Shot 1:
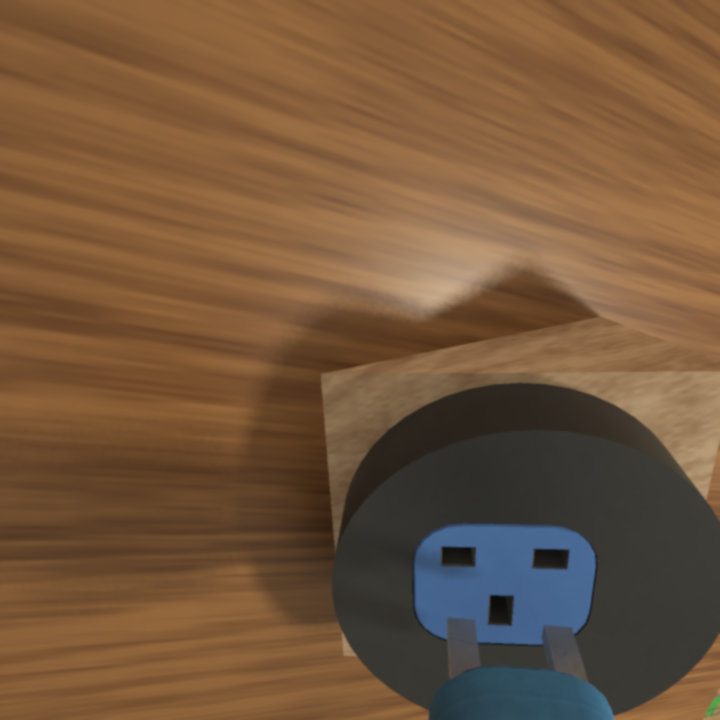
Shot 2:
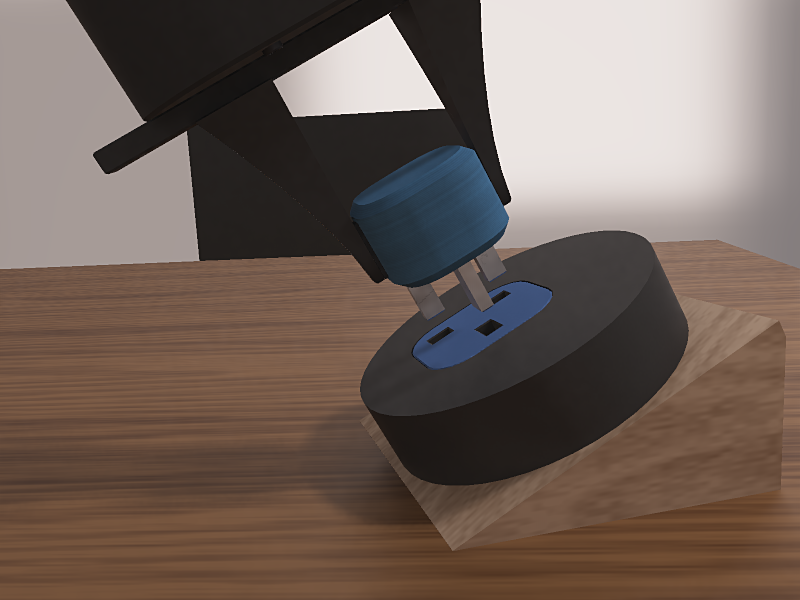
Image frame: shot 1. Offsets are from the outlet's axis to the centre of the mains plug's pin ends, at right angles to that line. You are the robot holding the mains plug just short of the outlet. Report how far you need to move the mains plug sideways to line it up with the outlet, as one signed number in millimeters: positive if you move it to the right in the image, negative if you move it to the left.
+2.4 mm
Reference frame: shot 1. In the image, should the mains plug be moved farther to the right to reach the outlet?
Yes
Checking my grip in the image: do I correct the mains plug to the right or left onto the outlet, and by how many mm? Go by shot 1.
Right, 2.4 mm
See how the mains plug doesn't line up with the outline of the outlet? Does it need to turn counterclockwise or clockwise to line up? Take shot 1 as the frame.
counterclockwise
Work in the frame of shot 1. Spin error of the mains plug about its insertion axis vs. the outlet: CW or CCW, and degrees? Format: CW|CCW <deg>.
CW 3
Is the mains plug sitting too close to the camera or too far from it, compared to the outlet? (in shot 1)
Too far
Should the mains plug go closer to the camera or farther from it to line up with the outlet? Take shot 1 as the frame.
Closer
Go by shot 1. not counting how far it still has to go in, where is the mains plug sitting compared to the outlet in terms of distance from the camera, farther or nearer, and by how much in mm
farther, 10.9 mm
